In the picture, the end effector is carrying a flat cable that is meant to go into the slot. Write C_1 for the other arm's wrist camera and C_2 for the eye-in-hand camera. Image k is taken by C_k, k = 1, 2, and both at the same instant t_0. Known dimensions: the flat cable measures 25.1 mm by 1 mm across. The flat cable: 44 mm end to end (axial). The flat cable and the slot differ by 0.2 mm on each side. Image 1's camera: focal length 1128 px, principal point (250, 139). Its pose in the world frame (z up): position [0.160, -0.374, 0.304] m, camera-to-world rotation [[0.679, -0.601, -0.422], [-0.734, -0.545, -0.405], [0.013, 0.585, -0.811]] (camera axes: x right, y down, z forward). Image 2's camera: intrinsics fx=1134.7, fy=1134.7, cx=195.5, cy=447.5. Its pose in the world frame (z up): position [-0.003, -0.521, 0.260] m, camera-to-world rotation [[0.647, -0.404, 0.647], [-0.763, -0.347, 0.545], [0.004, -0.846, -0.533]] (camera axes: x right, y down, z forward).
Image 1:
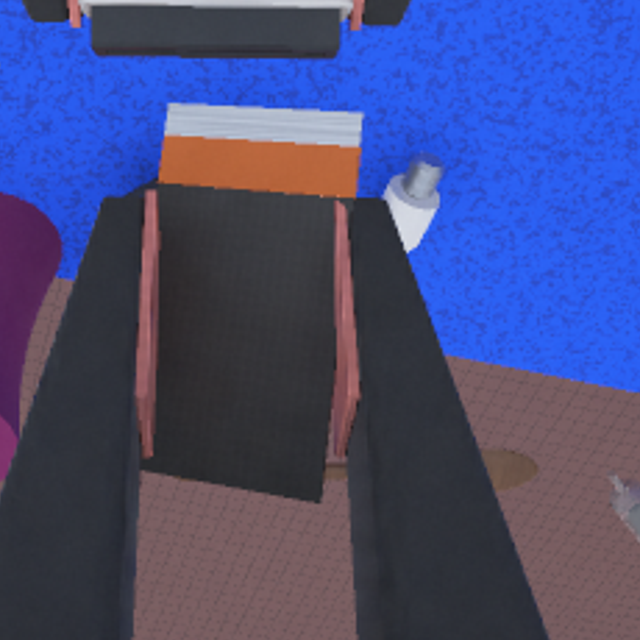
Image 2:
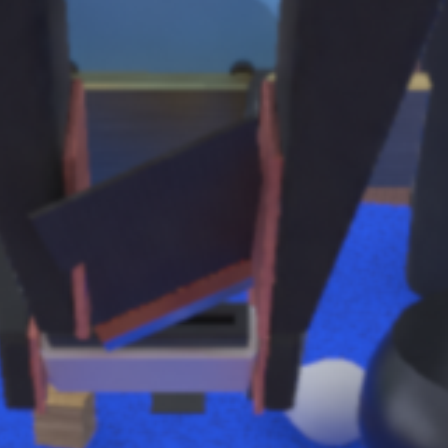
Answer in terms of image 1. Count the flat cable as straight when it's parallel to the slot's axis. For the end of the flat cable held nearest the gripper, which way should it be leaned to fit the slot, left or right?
right

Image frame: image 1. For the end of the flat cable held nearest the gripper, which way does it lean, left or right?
left

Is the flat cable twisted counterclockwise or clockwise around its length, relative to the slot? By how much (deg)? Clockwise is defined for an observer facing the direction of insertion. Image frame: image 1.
23° counterclockwise

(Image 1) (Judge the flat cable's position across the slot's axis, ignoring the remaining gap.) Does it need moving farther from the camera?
No.

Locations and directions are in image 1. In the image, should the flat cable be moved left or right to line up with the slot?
Left

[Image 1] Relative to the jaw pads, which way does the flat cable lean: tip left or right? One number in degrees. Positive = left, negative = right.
-7

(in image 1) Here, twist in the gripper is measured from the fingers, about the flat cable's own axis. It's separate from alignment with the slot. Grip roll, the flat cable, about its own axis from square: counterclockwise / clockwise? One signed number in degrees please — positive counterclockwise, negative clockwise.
+23
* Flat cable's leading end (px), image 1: (264, 108)
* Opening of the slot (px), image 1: (215, 53)
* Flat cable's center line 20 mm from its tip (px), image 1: (242, 274)
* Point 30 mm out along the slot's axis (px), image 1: (213, 305)
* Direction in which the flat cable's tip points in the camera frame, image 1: [0.13, -0.98, 0.16]
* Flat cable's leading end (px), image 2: (189, 312)
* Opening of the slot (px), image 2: (148, 318)
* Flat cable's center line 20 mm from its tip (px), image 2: (171, 257)
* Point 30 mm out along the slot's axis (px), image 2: (142, 233)
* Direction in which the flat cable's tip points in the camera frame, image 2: [0.10, 0.22, 0.97]
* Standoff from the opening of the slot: 0.0064 m
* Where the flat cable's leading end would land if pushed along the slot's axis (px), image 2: (188, 327)
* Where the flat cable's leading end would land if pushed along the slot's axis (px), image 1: (264, 56)
